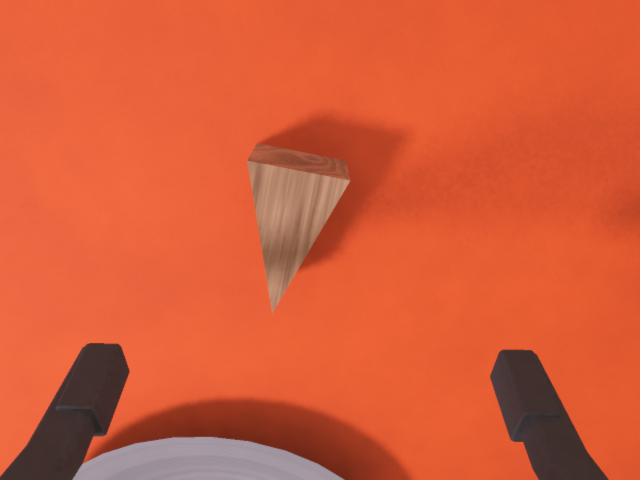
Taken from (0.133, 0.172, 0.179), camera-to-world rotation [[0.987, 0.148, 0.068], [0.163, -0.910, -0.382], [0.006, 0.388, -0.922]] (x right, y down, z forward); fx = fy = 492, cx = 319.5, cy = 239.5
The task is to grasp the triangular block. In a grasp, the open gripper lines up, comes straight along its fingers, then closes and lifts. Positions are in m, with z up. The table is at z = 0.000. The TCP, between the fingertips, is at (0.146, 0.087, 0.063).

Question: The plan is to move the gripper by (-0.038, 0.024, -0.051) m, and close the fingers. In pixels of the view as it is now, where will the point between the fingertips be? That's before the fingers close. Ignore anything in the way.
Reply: (219, 205)

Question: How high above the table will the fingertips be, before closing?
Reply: 0.012 m

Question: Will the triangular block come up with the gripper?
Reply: Yes
